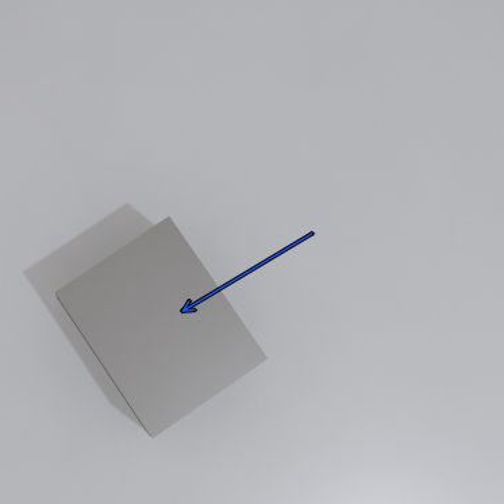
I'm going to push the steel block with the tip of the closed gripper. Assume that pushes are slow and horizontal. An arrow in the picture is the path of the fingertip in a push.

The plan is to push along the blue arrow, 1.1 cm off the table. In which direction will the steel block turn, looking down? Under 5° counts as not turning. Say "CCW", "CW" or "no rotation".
no rotation
